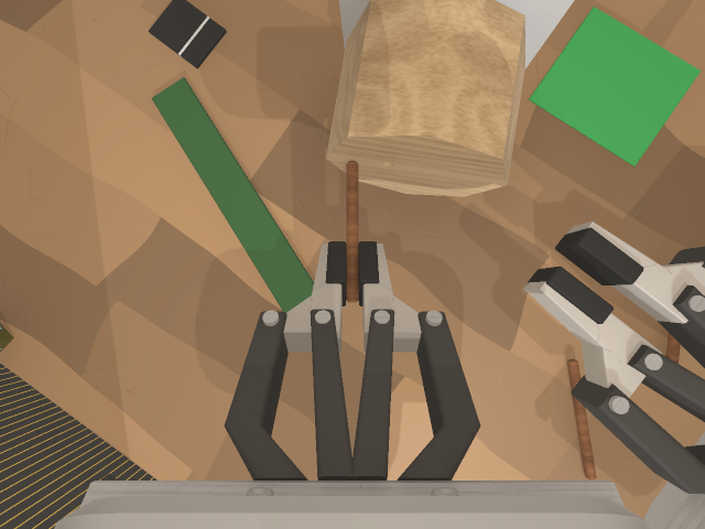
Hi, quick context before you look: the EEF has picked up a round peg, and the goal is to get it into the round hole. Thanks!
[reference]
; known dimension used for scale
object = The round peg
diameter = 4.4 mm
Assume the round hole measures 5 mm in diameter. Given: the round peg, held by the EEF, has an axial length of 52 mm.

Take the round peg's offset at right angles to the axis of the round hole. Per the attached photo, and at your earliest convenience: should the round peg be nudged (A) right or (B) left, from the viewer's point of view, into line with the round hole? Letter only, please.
A
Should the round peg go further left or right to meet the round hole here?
right
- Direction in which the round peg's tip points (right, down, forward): [0.00, -1.00, 0.07]
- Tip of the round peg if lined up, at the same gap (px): (387, 168)
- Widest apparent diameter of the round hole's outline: 13 px
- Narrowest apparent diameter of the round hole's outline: 4 px
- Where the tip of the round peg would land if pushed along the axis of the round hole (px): (353, 158)
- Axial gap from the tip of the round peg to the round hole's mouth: 2 mm
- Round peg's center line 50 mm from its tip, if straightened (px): (329, 295)
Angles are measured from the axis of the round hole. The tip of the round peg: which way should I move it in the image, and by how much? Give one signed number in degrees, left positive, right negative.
-10°
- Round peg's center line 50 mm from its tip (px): (352, 297)
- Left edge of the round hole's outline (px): (381, 163)
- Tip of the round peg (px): (352, 162)
